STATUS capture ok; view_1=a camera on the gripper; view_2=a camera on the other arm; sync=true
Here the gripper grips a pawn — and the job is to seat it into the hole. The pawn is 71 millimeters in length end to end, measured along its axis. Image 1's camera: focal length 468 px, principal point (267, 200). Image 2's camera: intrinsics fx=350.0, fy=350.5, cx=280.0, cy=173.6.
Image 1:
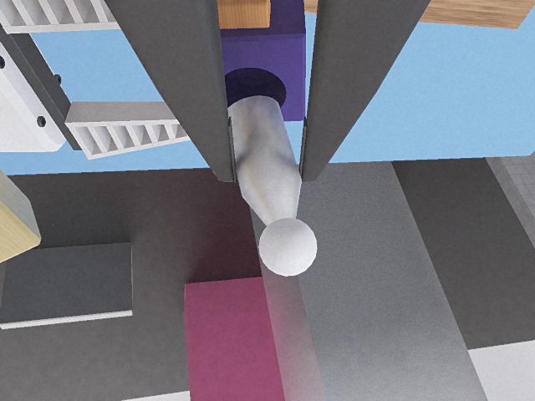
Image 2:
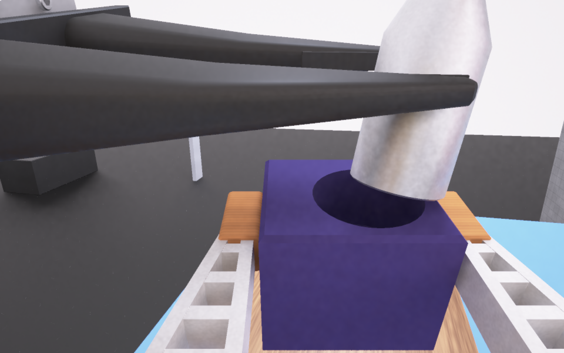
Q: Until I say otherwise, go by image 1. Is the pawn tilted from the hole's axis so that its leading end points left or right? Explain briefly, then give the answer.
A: Leading end at (251, 112)
50 mm back along its center line: (281, 221)
If it were straight, that would be at (248, 216)
The difference has a component of 33.3 px right
At about 2.69 px/mm, that's 33.3 / 2.69 = 12.4 mm
Its rear end leans asin(12.4 / 50) = 14° that way, so its leading end points left
=> Left

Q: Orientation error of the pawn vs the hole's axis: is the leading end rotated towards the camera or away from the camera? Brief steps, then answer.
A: If it were straight, the pawn would be seen about 48° from end-on
It's seen about 58° from end-on
Its rear end leans 58 - 48 = 10° away from the camera, so its leading end points towards the camera
=> Towards

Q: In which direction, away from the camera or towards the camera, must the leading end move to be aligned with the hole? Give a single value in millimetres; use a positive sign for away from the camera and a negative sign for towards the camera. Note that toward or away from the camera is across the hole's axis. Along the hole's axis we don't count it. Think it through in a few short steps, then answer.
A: Image 1: leading end at (251, 112), hole at (251, 94)
Image 2: leading end at (395, 184), hole at (367, 194)
Let g be the gap along the axis, d the offset away from image 1's camera, and s the offset to the right in image 1
s ≈ 0.3 mm
In image 1 it looks 7.3 mm out along the axis: 0.71 g + 0.7 d = 7.3
In image 2 it looks 6.7 mm across the axis (right is positive): 0.99 d - 0.17 s = 6.7
Solving: g = 3.6 mm, d = 6.8 mm
=> -6.8
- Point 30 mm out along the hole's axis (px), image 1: (249, 152)
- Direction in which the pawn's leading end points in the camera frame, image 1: [-0.24, -0.90, 0.37]
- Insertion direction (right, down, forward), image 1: [0.00, -0.85, 0.53]
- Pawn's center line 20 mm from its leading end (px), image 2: (416, 107)
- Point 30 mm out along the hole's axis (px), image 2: (382, 81)
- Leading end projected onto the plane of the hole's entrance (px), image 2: (393, 195)
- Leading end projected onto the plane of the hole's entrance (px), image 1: (251, 106)

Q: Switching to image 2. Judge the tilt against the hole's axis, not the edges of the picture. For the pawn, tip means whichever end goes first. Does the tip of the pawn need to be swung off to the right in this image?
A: Yes.

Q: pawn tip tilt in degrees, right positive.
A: -5
